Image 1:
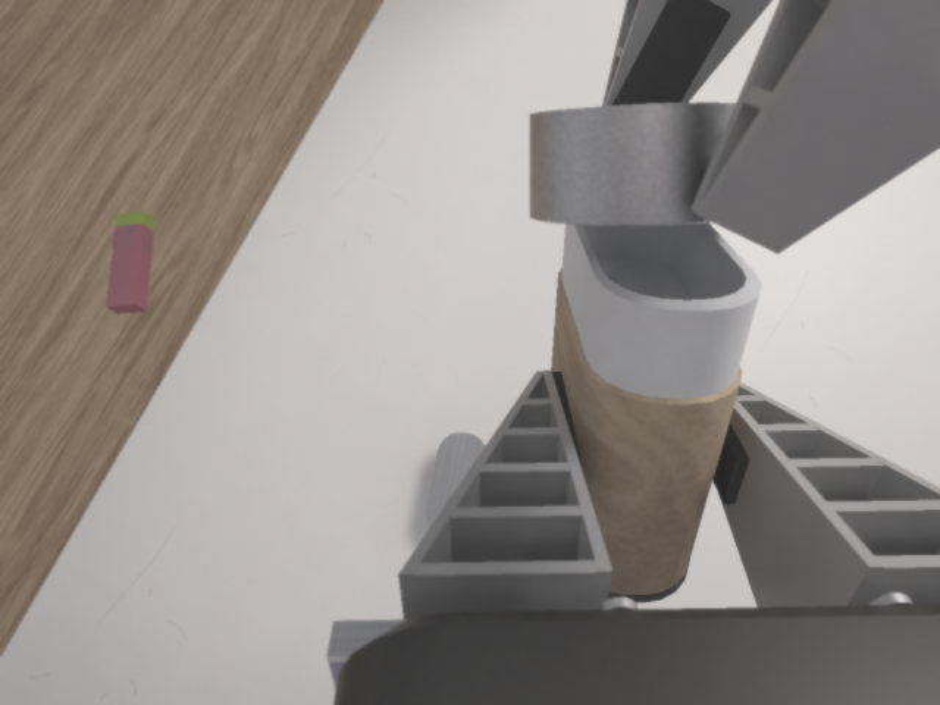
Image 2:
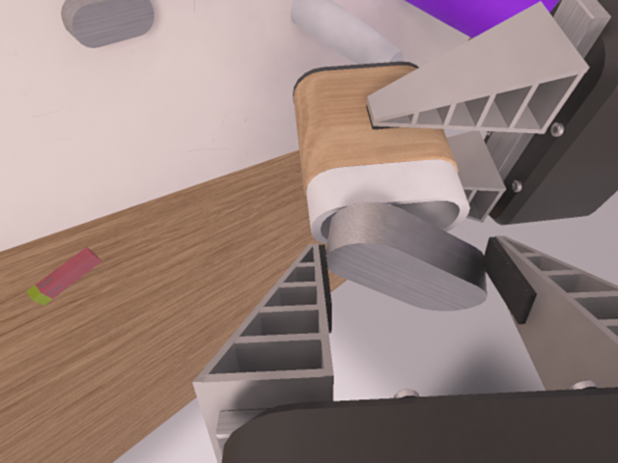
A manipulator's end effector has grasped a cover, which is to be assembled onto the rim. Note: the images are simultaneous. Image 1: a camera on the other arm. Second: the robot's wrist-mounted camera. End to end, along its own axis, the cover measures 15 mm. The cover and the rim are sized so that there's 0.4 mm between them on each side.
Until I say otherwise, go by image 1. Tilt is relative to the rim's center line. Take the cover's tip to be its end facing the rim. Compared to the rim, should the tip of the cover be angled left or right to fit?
Left.

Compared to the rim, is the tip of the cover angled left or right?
Right.

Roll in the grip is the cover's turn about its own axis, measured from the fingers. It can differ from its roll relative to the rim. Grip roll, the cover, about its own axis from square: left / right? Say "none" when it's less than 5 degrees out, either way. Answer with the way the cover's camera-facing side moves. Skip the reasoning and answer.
Left

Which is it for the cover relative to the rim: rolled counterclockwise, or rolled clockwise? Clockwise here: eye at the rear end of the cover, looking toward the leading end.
Clockwise

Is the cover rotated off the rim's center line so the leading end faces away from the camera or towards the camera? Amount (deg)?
14 degrees towards

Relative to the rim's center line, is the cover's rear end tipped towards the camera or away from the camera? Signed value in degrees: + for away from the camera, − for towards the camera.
14

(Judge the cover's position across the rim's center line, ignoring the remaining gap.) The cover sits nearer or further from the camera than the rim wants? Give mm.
Nearer, 6 mm.

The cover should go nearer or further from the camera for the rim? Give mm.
Further, 6 mm.

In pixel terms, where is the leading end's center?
(654, 206)

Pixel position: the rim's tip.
(650, 236)

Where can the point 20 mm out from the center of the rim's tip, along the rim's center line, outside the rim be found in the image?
(667, 128)

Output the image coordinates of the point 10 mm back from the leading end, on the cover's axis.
(658, 146)

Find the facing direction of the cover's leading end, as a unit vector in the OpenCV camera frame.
[0.03, 0.95, 0.31]

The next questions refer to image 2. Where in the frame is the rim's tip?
(389, 222)

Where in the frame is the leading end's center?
(408, 243)

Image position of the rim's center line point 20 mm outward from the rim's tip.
(401, 272)

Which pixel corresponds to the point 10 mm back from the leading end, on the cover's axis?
(407, 268)

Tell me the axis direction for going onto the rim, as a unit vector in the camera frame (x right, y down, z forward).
[-0.10, -0.85, 0.51]

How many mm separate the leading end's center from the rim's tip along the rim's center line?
8 mm

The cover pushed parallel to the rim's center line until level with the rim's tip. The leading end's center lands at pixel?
(403, 224)

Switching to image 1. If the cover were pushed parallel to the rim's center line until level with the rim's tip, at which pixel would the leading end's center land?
(648, 248)

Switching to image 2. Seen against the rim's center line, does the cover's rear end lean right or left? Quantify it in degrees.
15 degrees left

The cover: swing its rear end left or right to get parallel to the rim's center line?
Right

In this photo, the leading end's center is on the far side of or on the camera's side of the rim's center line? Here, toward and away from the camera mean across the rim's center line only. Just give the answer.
Far side

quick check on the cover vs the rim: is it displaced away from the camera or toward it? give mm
away from the camera, 3 mm
